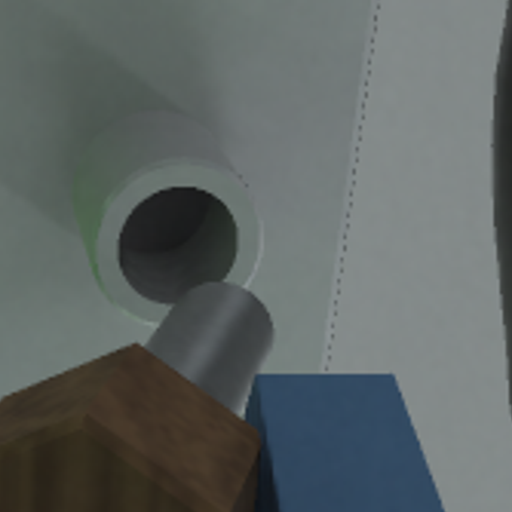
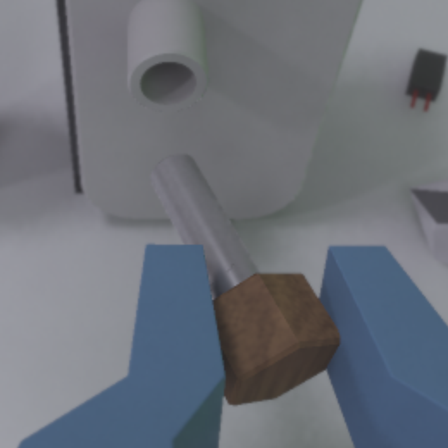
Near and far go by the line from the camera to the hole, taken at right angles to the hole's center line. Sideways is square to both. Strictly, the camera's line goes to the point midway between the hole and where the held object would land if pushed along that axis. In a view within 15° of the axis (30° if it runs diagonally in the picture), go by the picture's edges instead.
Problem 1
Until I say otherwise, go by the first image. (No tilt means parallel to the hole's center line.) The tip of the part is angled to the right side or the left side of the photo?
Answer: It is angled to the right side.
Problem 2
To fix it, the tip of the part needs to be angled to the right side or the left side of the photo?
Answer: It needs to be angled to the left side.
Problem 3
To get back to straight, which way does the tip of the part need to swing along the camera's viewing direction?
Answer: Toward the camera
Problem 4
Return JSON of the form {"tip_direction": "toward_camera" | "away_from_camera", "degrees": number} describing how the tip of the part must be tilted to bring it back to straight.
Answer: {"tip_direction": "toward_camera", "degrees": 11}
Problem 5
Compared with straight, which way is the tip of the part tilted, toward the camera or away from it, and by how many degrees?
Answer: Away from the camera, 11°
